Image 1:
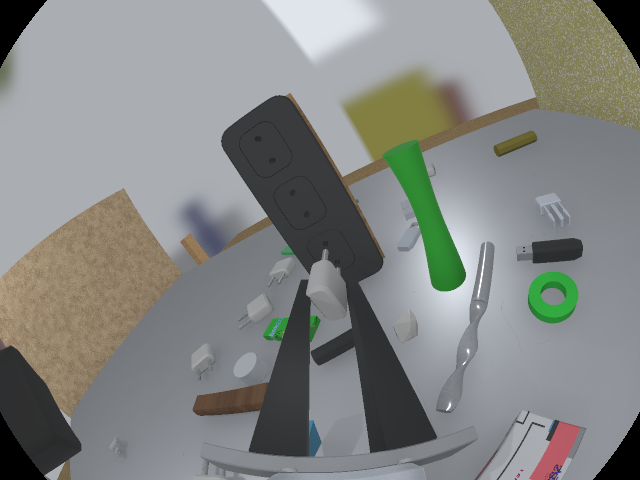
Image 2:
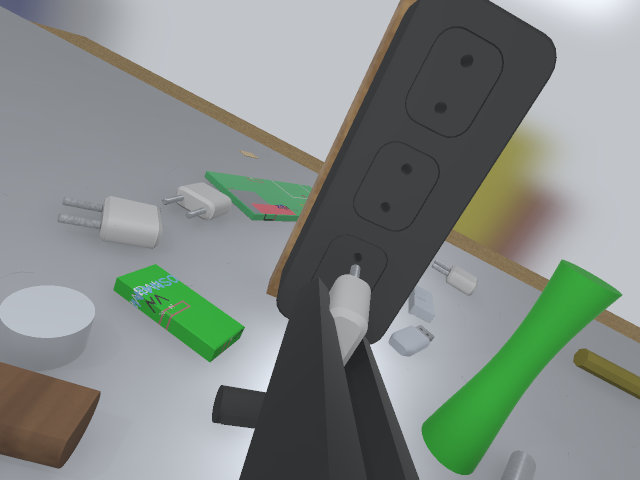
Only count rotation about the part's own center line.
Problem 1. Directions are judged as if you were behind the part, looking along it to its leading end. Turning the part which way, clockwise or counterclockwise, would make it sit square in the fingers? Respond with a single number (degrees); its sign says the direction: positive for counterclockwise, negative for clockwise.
-32
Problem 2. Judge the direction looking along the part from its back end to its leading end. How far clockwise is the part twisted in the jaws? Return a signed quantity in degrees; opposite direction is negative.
-32
